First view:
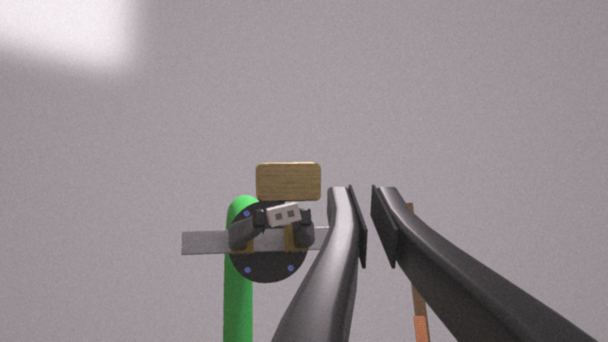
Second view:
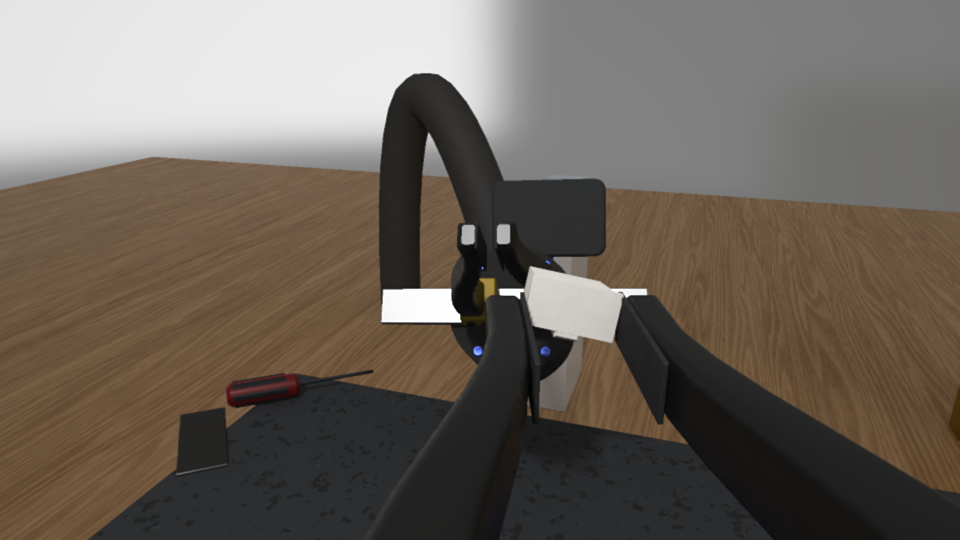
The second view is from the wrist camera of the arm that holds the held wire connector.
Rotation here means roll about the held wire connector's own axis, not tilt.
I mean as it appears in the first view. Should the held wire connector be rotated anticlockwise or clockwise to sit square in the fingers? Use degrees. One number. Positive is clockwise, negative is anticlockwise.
+12
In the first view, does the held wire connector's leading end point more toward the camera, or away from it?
toward
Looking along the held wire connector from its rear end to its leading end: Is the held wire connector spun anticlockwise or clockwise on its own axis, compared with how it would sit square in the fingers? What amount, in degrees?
12° clockwise
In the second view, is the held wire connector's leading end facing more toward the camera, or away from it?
away
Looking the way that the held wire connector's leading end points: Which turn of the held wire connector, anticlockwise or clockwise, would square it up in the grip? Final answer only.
anticlockwise
